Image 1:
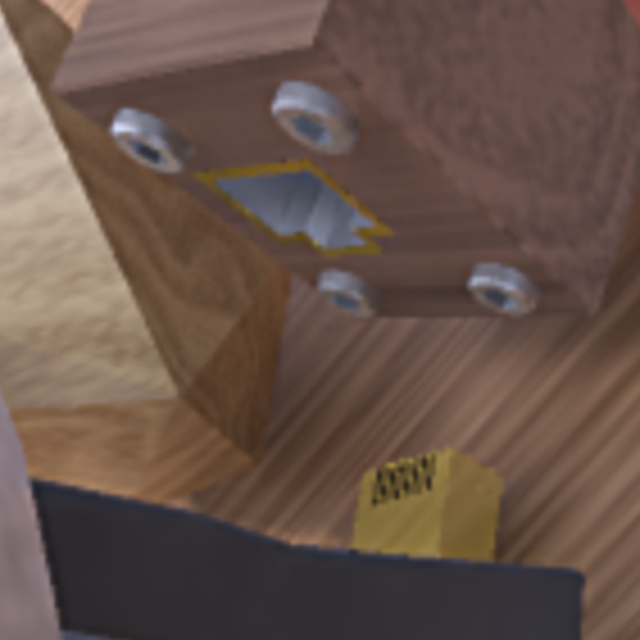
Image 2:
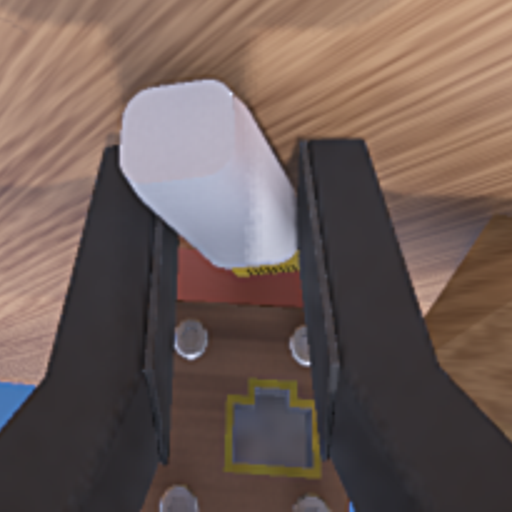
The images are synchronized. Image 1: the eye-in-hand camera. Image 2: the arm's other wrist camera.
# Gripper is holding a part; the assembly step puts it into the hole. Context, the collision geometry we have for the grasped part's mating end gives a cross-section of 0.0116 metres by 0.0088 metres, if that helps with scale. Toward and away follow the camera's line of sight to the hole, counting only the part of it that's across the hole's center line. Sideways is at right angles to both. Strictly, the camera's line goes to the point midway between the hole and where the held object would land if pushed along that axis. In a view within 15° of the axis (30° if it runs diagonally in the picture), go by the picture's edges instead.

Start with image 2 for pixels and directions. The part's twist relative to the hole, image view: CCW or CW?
CCW

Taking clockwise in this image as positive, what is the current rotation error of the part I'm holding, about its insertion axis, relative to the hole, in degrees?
-4.1°

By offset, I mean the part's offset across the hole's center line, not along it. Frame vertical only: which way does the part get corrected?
Toward the bottom

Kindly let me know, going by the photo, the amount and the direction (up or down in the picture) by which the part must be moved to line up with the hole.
Down, 22.5 mm

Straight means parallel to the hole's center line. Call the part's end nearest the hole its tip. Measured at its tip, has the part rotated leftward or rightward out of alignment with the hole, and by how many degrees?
Rightward, 14.1°
